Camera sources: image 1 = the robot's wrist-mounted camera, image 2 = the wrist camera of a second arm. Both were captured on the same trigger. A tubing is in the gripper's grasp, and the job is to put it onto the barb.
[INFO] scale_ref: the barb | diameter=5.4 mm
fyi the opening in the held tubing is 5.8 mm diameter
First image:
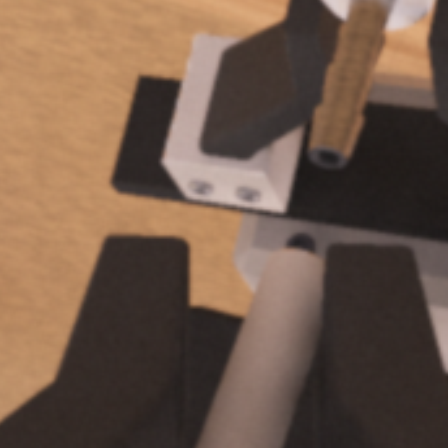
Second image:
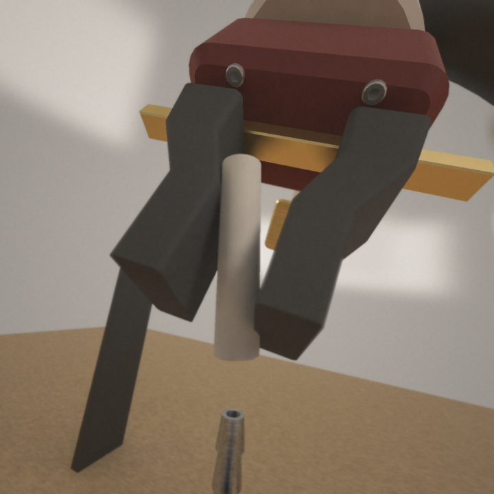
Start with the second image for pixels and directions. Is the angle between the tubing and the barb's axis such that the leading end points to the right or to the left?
Right

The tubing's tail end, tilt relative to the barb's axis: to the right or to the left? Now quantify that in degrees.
4° left

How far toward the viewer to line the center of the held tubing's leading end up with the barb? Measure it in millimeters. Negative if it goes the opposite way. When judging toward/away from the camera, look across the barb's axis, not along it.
-5

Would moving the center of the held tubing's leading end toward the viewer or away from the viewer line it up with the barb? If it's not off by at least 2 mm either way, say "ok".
Away
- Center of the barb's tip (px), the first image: [327, 157]
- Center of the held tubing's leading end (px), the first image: [304, 267]
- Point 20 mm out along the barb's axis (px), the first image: [281, 322]
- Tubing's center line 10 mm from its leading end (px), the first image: [274, 349]
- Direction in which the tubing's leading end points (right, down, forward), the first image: [0.34, -0.86, 0.39]
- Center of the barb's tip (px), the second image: [233, 414]
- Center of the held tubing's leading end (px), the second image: [236, 355]
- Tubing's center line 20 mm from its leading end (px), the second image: [239, 243]
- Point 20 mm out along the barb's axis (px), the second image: [243, 302]
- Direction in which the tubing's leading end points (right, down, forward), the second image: [-0.02, 0.98, -0.21]
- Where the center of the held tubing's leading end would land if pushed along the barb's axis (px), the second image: [229, 427]
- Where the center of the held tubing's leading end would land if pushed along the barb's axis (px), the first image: [328, 181]

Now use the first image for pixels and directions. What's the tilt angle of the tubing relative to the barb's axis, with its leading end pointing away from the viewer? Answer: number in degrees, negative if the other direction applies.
-1

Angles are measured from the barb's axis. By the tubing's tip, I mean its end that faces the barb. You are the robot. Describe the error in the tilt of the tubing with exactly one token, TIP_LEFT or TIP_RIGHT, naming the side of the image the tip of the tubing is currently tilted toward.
TIP_RIGHT

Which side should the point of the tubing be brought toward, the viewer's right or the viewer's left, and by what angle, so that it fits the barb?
The viewer's left, 4°
